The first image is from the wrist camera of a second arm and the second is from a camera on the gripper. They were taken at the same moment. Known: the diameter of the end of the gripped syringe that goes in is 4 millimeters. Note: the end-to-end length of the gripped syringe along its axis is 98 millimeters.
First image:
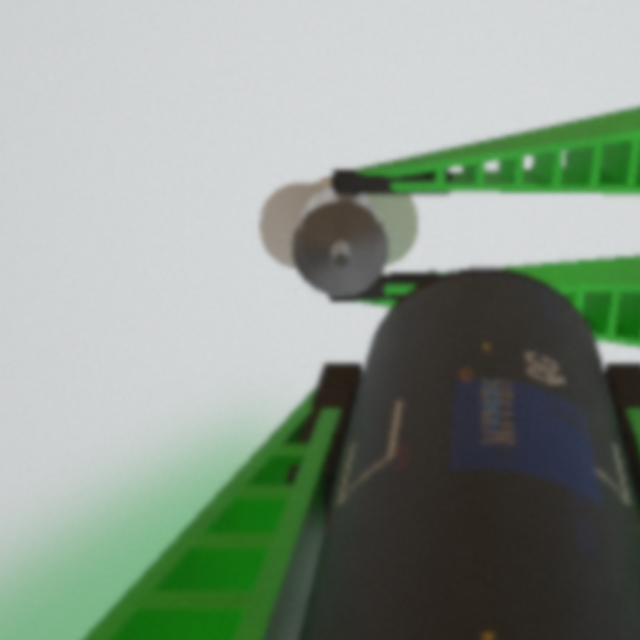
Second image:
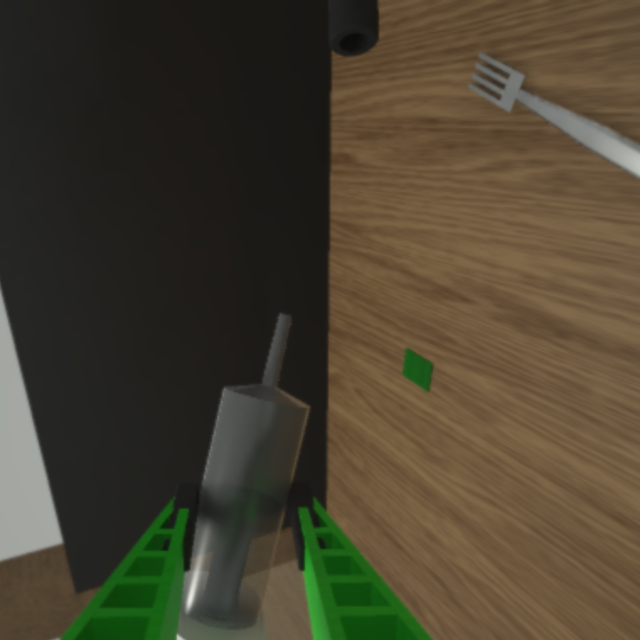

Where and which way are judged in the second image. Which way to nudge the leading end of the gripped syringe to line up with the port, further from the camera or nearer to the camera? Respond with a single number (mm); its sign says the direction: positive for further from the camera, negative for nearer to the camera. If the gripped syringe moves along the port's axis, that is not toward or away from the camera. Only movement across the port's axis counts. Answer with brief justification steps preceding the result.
The second image: tip at [285, 315], port at [353, 42]
The first image: tip at [341, 260], port at [483, 311]
Let g be the gap along the axis, d the offset away from the second image's camera, and s the offset to the right in the second image
s ≈ -16.5 mm
In the second image it looks 58.5 mm out along the axis: 0.84 g + 0.54 d + 0.04 s = 58.5
In the first image it looks -31.4 mm across the axis (right is positive): -0.98 d + 0.22 s = -31.4
Solving: g = 52.2 mm, d = 28.3 mm
So: -28.3
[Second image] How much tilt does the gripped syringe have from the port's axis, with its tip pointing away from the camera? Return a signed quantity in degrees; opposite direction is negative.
-5
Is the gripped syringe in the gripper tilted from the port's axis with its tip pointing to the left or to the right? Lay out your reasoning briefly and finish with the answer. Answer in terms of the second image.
Tip at [285, 315]
50 mm back along its center line: [243, 497]
If it were straight, that would be at [288, 507]
The difference has a component of 46.1 px to the left
At about 3.77 px/mm, that's 46.1 / 3.77 = 12.2 mm
Its rear end leans asin(12.2 / 50) = 14° that way, so its tip points to the right
So: Right
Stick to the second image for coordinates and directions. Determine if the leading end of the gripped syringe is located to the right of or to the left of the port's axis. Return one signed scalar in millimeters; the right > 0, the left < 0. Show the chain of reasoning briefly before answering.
Tip at [285, 315], port at [353, 42]
Gap along the axis ≈ 51.9 mm
Pushed straight in, it lands at [283, 118]
Its miss has a component of 70.8 px to the left
Scale that way ≈ 4.28 px/mm
Offset = 70.8 / 4.28 = 16.5 mm
So: -16.5
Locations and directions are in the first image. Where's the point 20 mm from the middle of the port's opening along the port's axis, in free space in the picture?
[483, 269]
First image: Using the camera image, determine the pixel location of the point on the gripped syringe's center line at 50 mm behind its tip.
[340, 236]
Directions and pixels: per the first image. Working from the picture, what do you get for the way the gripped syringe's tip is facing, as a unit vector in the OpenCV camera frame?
[0.14, 0.08, -0.99]
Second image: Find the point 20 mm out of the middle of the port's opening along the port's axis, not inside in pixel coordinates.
[355, 136]
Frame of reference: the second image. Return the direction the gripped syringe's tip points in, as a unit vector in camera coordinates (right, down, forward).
[0.22, -0.97, -0.10]
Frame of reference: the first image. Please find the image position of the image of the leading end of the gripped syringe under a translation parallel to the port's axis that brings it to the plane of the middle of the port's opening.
[303, 364]
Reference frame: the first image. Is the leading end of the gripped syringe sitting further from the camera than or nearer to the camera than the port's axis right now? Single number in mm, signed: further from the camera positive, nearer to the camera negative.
16.0
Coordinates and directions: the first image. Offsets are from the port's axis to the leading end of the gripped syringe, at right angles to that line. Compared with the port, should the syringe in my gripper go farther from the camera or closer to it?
It should go closer to the camera.
